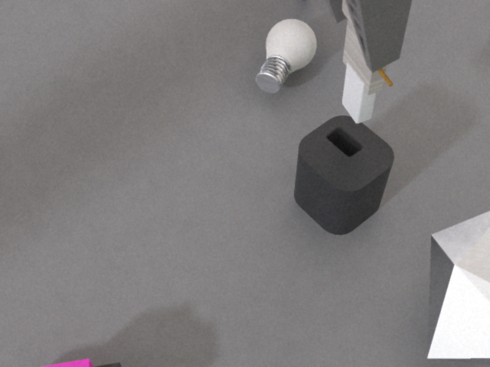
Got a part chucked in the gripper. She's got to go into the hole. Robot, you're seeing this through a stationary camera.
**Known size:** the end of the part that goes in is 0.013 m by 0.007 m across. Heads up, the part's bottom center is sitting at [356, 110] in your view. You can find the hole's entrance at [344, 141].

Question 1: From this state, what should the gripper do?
Twist the part 17 degrees anticlockwise, as seen from its top. Shift the part 2 mm to the left and 4 mm toward the viewer. Then guide it straight in.
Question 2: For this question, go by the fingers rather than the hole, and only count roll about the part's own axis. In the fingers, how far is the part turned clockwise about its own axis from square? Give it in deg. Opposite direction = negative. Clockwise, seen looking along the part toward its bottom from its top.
0
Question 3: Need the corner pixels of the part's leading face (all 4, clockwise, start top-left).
[341, 103], [356, 98], [371, 118], [356, 124]
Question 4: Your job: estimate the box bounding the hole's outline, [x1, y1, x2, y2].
[325, 127, 363, 156]
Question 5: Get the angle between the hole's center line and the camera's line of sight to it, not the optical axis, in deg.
39
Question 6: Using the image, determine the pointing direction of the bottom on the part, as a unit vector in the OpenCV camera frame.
[0.03, 0.59, 0.81]
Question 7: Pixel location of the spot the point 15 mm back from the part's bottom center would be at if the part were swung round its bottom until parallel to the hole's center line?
[361, 85]
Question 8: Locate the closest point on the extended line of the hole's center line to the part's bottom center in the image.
[349, 116]
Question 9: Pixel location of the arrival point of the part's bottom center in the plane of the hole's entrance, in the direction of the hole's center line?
[351, 136]
